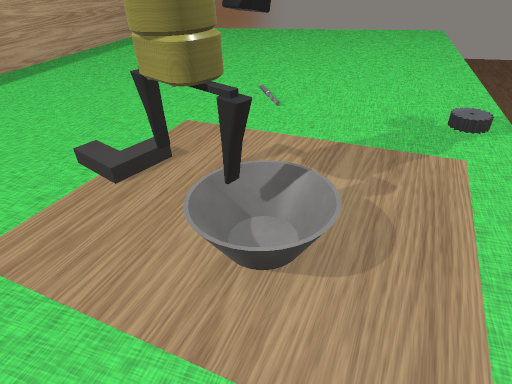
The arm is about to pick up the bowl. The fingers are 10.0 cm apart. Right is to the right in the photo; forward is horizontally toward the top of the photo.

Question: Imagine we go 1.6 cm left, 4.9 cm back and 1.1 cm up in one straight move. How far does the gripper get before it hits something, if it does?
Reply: All the way
